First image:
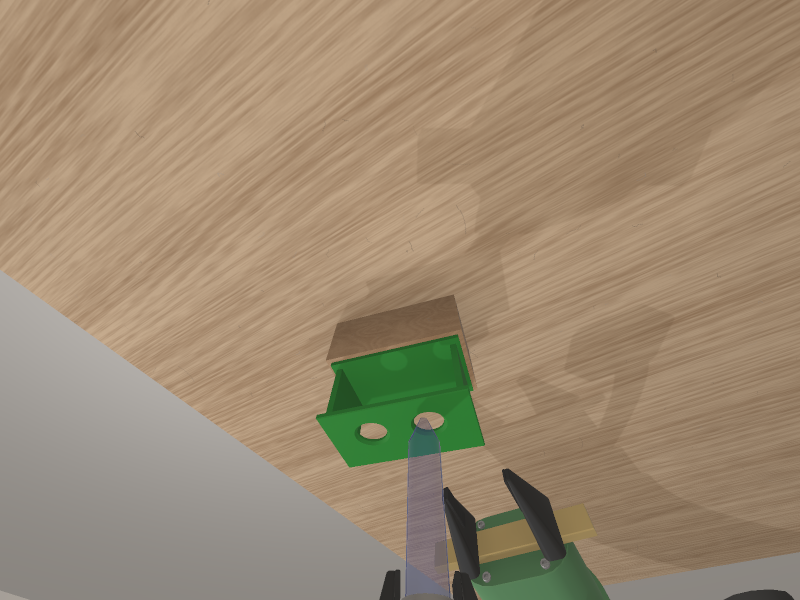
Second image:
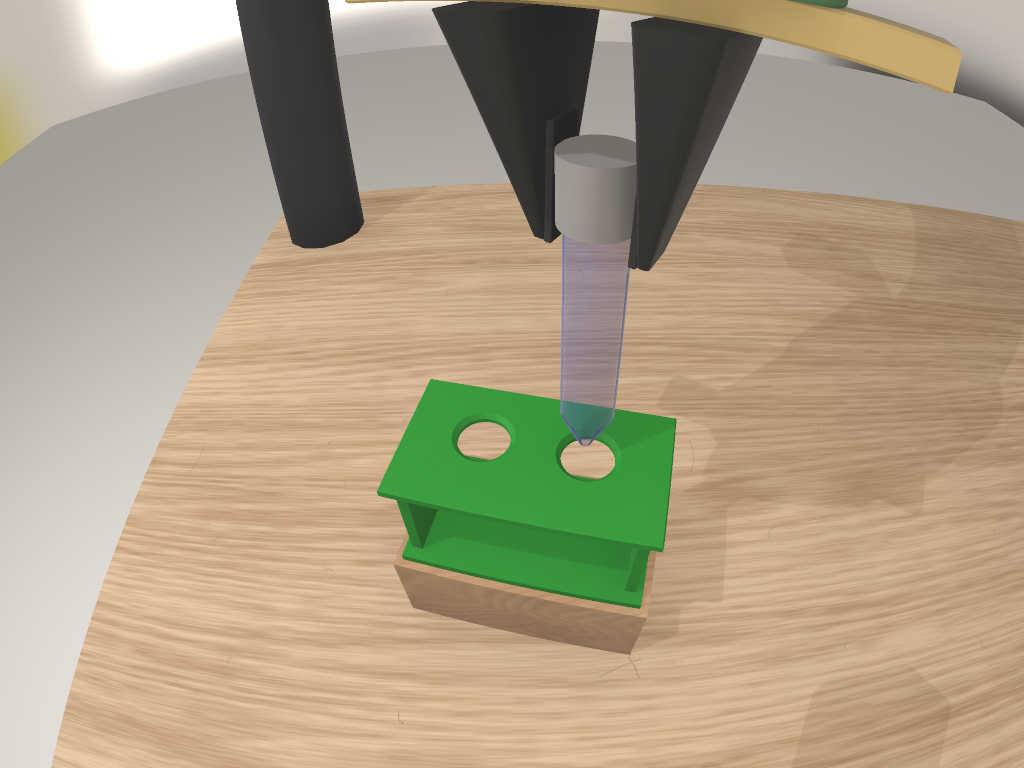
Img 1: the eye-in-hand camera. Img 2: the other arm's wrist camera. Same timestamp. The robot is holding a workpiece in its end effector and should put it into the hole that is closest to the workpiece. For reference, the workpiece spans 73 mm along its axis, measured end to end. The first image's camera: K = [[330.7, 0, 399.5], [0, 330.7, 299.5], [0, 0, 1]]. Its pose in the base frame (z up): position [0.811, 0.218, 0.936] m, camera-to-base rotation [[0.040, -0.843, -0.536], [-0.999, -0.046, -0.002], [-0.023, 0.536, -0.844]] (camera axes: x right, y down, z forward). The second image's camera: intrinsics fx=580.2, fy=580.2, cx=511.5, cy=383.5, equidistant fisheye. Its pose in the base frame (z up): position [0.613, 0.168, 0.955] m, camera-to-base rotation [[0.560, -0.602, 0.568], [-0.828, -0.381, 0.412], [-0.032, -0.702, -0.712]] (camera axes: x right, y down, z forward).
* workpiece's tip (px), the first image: [423, 419]
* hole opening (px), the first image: [429, 424]
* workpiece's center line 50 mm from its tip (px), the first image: [427, 562]
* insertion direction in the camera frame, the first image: [0.02, -0.54, 0.84]
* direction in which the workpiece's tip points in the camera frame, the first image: [0.04, -0.54, 0.84]
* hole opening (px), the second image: [588, 454]
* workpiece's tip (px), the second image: [585, 441]
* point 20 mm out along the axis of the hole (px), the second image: [594, 396]
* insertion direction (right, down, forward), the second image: [0.03, 0.70, 0.71]
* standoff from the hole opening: 0.2 mm
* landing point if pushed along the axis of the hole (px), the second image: [585, 441]
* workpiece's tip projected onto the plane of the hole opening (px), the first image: [423, 419]
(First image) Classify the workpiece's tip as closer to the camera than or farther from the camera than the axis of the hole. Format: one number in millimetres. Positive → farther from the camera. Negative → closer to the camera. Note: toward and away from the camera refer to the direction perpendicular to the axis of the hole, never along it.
-3.3
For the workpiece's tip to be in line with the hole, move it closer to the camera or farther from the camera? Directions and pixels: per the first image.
farther
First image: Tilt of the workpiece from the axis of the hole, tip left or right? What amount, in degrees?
right, 1 degree
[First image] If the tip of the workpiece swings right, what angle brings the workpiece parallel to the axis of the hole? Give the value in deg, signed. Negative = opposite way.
-1
